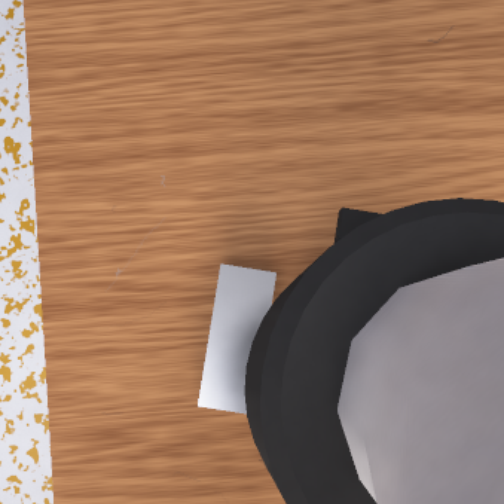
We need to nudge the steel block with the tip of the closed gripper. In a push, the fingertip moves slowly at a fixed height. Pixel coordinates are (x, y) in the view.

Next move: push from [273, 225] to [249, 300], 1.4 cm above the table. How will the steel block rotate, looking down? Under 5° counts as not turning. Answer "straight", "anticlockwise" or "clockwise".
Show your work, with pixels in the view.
In the view, it goes mostly down.
The center of mass is at [235, 340].
The push's line passes through the center of mass.
Pushing down, through the center of mass, slides it with almost no turn.
Answer: straight
